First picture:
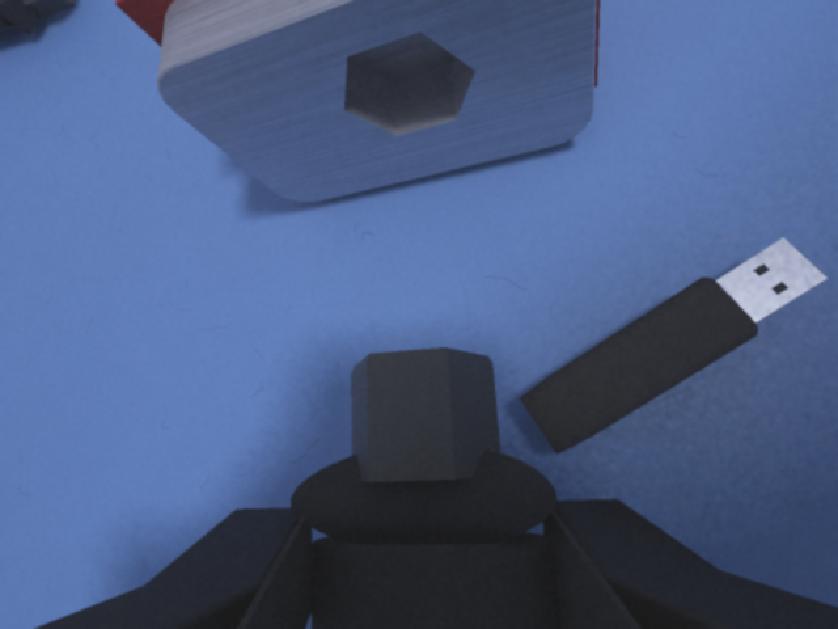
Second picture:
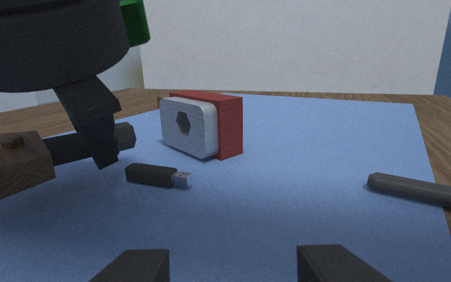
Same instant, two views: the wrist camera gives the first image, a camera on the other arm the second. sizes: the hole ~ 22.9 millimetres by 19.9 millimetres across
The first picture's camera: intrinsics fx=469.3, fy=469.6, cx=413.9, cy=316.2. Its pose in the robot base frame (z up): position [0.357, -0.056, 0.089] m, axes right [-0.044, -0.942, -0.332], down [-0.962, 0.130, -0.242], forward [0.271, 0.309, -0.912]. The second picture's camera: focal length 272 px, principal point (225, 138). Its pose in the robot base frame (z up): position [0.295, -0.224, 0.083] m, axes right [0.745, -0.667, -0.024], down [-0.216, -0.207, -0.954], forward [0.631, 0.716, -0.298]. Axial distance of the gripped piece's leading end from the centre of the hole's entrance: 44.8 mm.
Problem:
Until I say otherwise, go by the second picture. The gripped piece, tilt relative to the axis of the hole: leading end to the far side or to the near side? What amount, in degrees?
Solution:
Near side, 0.2°
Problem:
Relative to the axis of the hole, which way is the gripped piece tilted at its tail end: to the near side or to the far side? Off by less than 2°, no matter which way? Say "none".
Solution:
none
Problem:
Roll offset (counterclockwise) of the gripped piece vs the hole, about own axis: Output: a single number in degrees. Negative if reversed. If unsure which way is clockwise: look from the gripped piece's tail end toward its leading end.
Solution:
-7.8
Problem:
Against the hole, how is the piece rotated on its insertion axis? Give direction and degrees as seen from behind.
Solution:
Clockwise 7.8°
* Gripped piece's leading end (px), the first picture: (419, 361)
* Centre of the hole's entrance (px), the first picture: (406, 91)
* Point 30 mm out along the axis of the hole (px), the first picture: (415, 261)
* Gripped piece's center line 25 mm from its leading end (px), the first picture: (428, 562)
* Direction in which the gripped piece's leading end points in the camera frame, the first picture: [-0.04, -0.96, 0.27]
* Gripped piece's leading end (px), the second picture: (130, 134)
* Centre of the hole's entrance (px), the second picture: (182, 123)
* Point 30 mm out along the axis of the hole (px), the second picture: (149, 130)
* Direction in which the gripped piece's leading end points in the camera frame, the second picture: [0.75, -0.22, 0.63]
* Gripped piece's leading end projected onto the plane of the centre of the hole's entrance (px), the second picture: (182, 123)
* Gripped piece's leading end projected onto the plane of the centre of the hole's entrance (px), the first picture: (406, 89)
